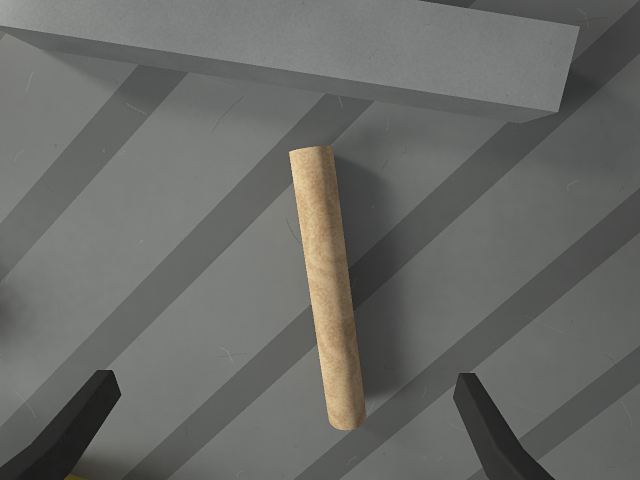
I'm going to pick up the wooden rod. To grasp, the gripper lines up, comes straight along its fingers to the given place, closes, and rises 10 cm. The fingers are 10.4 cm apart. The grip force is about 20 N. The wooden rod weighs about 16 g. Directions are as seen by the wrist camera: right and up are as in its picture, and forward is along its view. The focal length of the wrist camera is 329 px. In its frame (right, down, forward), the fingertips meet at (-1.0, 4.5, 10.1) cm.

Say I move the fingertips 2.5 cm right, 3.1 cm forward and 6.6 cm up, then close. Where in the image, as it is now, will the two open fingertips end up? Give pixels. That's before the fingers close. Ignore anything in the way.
(225, 185) and (485, 187)

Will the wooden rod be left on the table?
No
